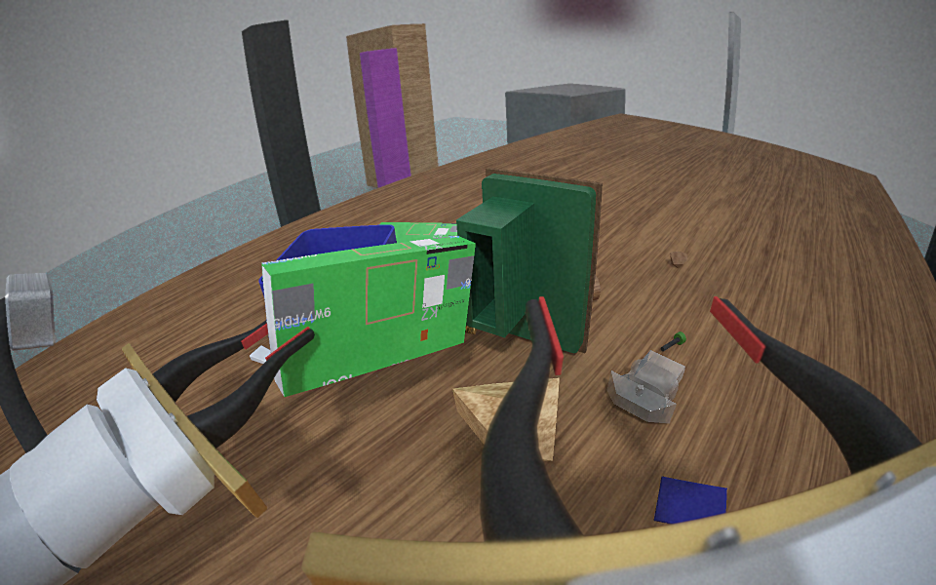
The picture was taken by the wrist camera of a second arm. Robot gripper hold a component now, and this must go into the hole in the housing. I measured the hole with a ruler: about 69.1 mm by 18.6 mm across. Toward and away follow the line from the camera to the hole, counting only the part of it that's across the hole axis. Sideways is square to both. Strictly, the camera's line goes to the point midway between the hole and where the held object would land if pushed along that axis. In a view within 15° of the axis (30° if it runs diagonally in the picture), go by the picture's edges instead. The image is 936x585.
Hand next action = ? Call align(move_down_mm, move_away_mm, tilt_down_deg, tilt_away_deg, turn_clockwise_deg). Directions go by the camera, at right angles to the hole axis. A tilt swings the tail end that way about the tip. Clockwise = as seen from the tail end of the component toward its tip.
align(4.8, -1.8, 22, -2, -1)
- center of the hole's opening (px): x=481, y=281
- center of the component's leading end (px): x=460, y=290
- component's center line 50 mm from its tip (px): x=393, y=305
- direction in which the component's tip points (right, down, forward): [0.76, -0.18, 0.63]
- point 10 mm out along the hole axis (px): x=473, y=289
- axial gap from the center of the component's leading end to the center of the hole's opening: 17.5 mm
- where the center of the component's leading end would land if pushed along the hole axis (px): x=475, y=277
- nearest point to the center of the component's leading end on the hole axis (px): x=467, y=294
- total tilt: 22.3 deg
